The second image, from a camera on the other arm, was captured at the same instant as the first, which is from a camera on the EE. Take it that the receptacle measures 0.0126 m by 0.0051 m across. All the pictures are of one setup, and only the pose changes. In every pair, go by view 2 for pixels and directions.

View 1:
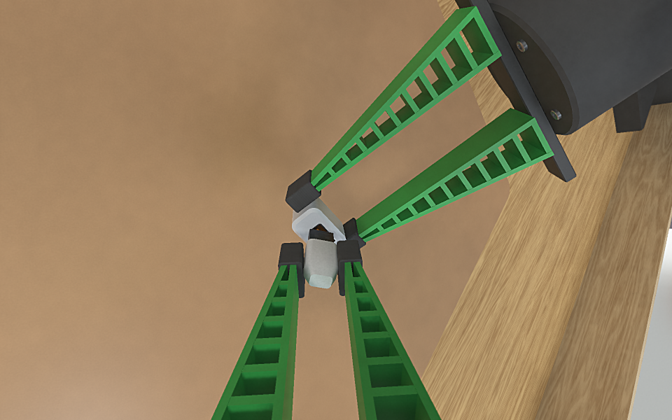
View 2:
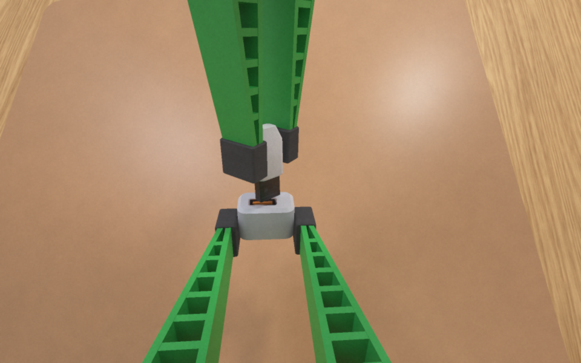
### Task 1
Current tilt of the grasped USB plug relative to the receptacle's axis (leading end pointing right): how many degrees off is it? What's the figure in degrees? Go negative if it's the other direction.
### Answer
1

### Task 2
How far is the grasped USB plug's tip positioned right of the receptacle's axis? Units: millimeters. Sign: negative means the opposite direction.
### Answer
2.8

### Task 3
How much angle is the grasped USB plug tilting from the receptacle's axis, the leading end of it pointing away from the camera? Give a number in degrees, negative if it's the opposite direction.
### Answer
-5

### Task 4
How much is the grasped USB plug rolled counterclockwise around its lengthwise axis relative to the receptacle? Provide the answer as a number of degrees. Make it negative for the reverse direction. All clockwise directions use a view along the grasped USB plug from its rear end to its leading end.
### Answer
37

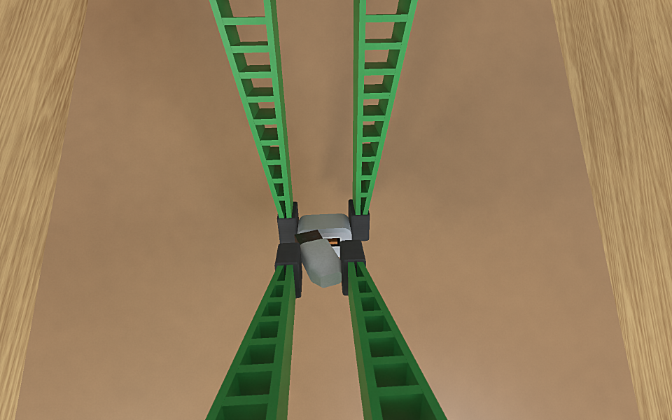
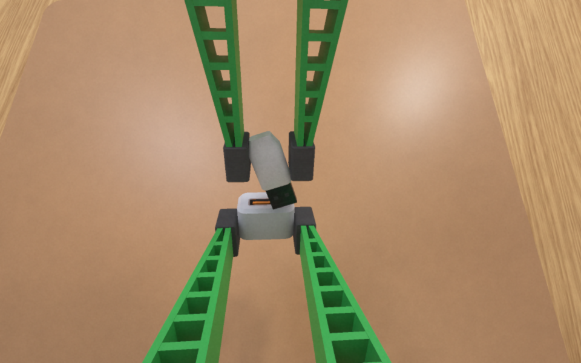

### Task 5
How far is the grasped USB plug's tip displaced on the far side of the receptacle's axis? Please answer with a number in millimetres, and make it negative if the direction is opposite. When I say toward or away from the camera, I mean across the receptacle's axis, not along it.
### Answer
-6.1

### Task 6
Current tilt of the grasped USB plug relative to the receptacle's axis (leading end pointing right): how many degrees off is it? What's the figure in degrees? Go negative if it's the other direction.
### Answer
18

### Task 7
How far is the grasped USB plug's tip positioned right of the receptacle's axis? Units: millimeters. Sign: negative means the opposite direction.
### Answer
10.8

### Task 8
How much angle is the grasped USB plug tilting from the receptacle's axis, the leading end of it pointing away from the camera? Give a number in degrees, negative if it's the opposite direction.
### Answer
-3

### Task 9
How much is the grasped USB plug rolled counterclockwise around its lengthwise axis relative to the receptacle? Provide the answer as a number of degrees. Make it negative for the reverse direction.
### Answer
0

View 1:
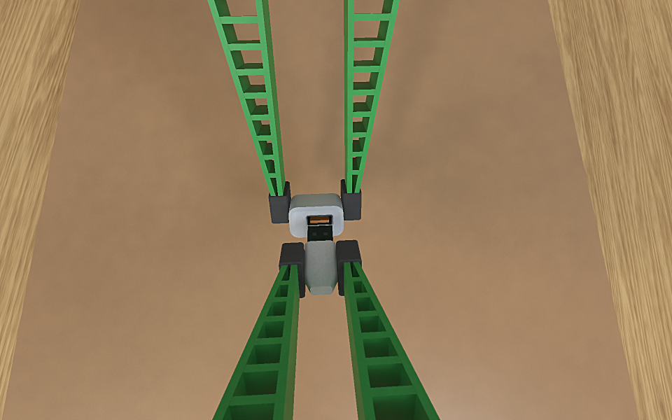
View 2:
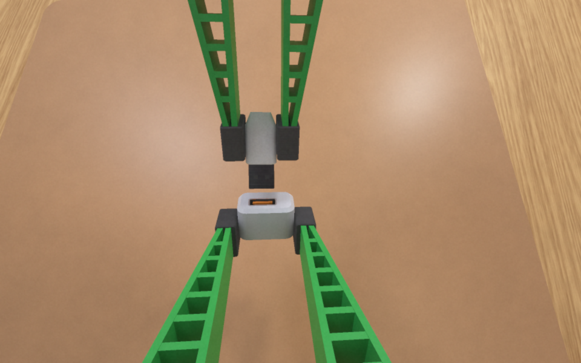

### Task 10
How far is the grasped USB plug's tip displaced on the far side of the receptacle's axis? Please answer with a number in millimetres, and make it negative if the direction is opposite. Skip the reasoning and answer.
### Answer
0.0

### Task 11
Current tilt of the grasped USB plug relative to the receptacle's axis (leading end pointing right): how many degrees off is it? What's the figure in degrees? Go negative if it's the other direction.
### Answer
-1

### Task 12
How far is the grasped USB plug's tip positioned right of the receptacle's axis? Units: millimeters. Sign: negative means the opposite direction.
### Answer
-0.1

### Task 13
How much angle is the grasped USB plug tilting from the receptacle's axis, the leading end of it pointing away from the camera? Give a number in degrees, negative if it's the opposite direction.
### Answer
-18

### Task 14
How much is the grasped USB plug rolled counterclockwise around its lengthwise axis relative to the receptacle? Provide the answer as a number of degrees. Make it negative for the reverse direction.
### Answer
0

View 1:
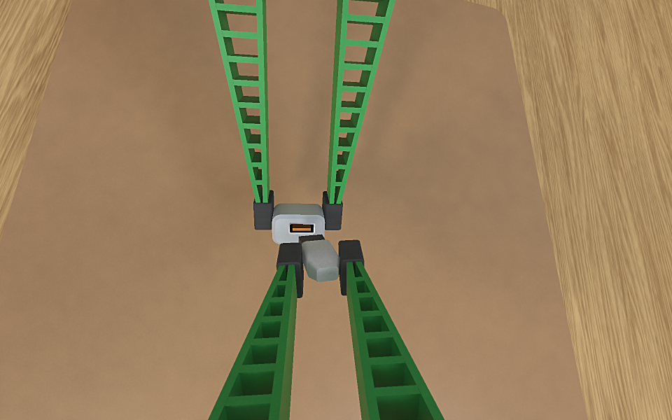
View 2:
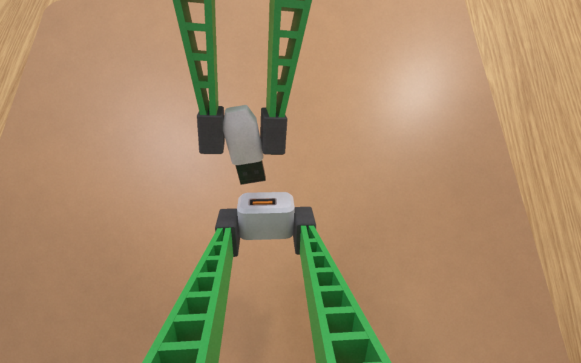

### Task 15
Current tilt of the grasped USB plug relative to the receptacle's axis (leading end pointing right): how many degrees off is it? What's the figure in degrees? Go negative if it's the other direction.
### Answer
9

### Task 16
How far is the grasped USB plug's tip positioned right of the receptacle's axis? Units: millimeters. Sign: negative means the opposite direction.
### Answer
-4.0

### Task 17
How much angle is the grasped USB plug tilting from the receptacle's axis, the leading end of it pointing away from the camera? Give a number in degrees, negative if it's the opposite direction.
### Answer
3

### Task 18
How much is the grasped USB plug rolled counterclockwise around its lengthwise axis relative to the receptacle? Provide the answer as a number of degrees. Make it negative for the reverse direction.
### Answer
1

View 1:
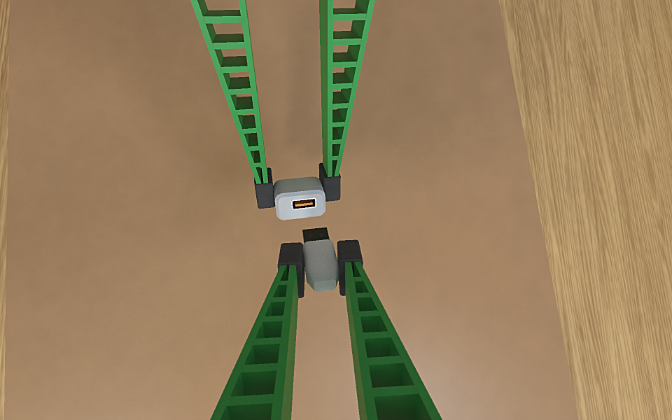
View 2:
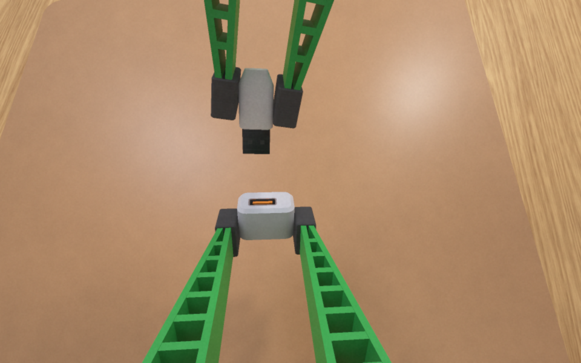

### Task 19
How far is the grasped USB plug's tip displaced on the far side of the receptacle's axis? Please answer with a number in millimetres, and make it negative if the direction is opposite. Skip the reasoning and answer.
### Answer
0.7

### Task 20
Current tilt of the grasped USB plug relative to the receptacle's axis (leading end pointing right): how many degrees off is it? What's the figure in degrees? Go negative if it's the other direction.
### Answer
-2

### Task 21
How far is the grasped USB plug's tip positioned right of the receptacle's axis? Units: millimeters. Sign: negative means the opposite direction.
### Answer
-2.0

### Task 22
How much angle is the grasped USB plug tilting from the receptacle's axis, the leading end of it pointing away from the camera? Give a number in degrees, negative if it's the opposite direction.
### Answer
-4

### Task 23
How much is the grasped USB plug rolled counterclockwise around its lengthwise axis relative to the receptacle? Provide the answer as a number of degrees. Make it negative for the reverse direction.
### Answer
0
